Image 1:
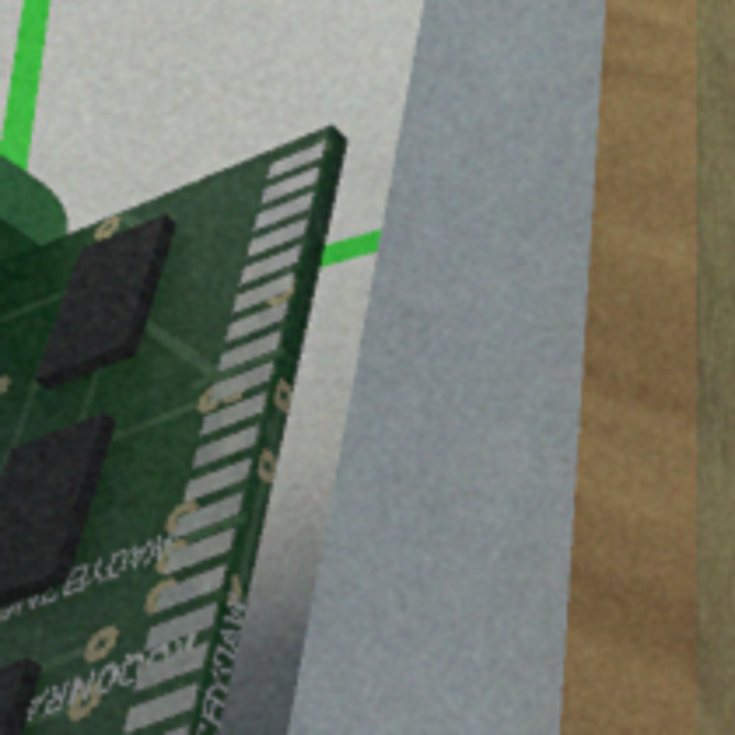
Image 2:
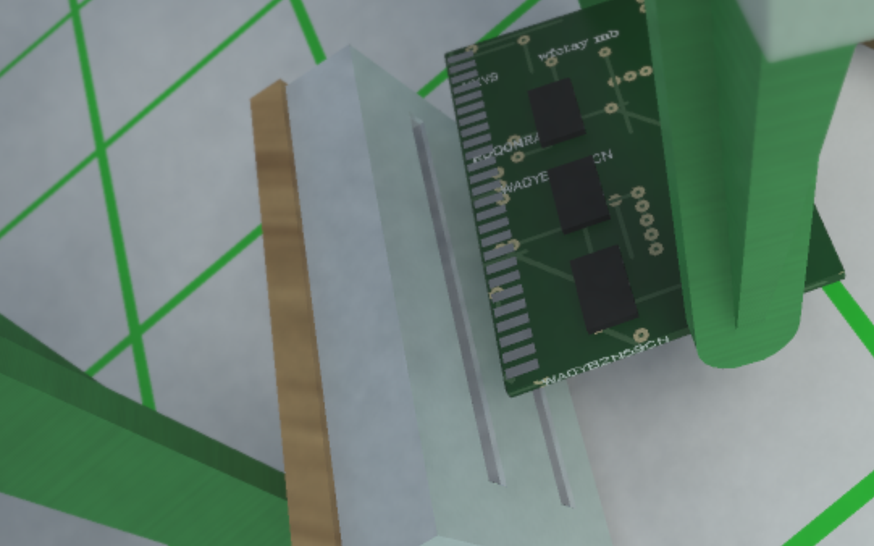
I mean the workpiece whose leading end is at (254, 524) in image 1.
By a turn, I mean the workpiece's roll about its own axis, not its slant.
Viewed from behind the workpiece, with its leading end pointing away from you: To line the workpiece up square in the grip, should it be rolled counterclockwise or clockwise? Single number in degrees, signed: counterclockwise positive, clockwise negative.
-2.3
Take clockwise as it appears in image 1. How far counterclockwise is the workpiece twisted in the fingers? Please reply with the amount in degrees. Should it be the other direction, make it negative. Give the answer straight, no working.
-2.3
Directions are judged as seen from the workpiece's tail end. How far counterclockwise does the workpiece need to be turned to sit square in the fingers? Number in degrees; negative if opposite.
-2.3
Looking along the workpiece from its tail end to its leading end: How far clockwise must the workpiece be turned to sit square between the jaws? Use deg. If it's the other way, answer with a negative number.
2.3
